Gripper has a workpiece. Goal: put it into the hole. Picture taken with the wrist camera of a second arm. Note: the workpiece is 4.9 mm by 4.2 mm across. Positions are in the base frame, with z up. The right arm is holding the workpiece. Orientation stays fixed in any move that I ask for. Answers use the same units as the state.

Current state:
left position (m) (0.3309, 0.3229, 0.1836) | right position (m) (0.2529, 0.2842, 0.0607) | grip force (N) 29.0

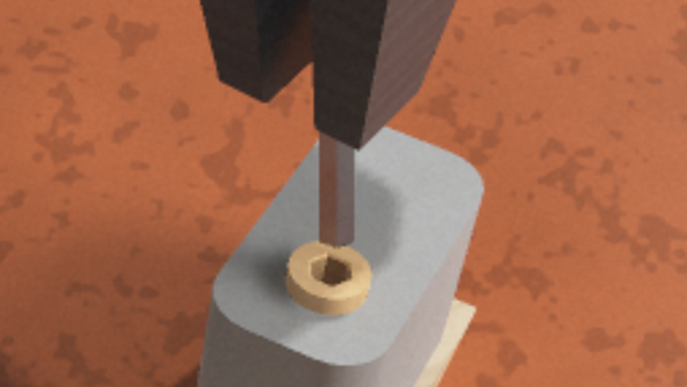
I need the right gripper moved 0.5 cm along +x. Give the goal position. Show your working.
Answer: Now at (0.2529, 0.2842, 0.0607)
Move by (0.0050, 0.0000, 0.0000)
x: 0.2529 + 0.0050 = 0.2579
y: 0.2842 + 0.0000 = 0.2842
z: 0.0607 + 0.0000 = 0.0607
Final answer: (0.2579, 0.2842, 0.0607)
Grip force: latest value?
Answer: 29.0 N
